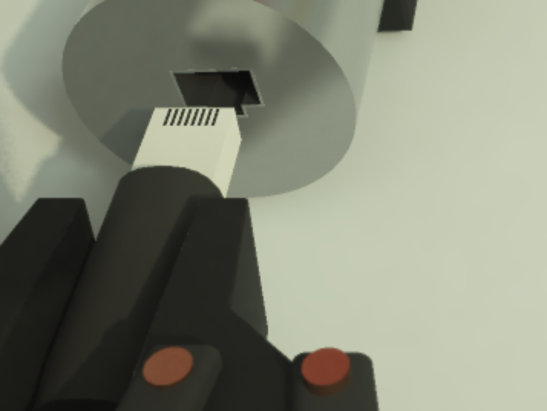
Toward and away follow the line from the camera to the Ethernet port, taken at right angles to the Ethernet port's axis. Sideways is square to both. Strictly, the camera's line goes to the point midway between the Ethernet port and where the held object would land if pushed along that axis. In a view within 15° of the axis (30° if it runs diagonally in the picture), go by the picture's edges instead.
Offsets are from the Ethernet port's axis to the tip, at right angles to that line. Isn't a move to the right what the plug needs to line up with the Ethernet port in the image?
Yes

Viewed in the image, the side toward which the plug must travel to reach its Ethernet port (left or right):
Right

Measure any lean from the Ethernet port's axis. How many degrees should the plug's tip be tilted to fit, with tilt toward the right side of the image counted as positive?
3°

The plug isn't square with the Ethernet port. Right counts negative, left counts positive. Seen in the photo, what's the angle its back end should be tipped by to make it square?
3°

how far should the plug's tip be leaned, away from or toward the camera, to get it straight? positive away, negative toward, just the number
-2°

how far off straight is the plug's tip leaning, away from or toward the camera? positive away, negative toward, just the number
+2°

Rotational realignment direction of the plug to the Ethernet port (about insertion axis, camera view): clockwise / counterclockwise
counterclockwise

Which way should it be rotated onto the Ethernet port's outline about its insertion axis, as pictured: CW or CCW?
CCW

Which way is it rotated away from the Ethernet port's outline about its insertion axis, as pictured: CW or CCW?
CW
